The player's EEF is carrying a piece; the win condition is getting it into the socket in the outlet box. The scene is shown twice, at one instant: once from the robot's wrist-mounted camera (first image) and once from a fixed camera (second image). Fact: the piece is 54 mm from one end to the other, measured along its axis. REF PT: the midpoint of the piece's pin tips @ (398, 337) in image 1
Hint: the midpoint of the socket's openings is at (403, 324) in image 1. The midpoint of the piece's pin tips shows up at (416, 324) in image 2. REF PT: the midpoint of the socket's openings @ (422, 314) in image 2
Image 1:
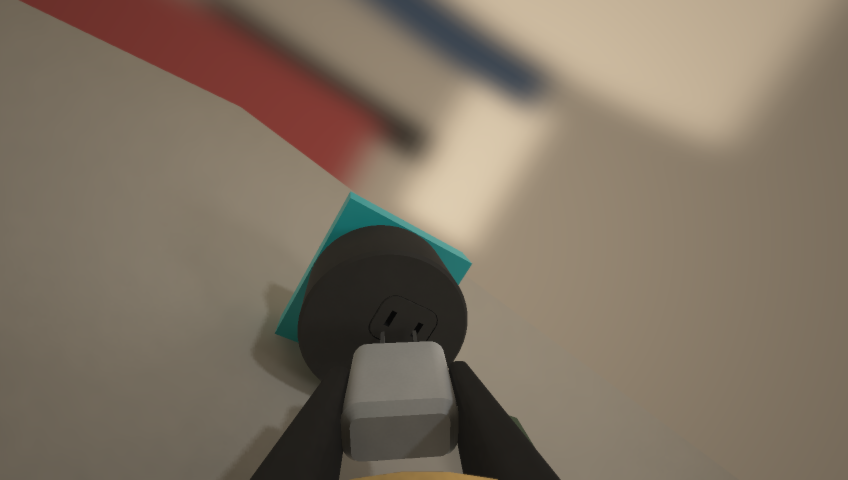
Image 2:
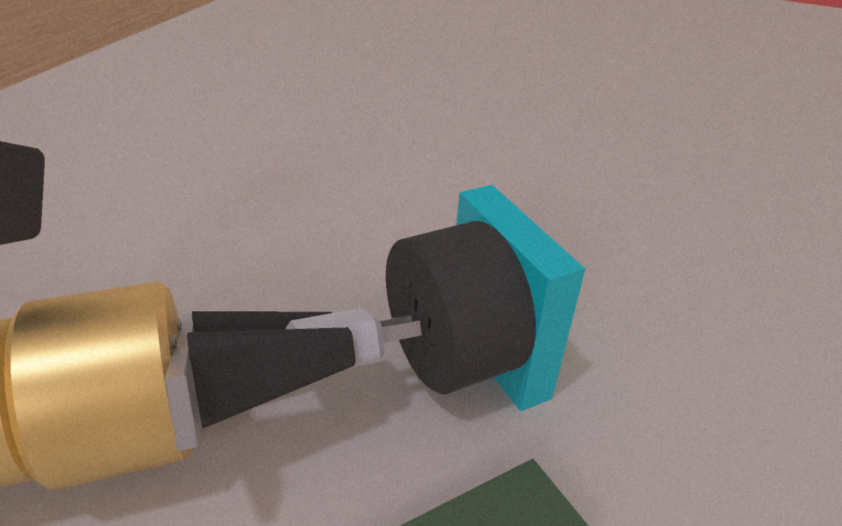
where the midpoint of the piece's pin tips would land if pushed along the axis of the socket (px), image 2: (422, 323)
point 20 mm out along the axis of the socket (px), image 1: (411, 353)
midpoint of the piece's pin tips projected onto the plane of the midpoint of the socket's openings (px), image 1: (397, 334)
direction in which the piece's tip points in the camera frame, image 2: [0.94, -0.15, 0.29]
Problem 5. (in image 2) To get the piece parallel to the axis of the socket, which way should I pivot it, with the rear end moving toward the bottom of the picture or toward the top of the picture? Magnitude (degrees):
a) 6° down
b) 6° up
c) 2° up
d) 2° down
a
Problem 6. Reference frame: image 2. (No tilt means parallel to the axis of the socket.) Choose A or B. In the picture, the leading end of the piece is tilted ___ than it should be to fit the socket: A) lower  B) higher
A
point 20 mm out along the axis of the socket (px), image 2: (379, 327)
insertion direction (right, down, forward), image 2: [0.89, -0.24, 0.39]
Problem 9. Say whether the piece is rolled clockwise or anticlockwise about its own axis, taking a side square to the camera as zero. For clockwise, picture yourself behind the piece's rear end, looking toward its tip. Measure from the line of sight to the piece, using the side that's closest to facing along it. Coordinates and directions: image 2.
clockwise
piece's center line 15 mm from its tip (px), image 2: (383, 331)
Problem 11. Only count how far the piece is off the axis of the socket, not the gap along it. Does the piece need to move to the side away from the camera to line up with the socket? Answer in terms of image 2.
No
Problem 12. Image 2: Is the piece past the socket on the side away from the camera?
Yes
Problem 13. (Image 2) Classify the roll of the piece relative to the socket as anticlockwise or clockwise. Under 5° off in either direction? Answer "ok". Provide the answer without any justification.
anticlockwise
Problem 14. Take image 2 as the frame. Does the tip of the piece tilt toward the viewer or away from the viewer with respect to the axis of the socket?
toward
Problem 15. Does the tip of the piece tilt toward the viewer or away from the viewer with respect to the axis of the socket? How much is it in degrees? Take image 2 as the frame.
5° toward
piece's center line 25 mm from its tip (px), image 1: (399, 373)
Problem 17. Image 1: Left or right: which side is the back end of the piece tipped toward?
Left
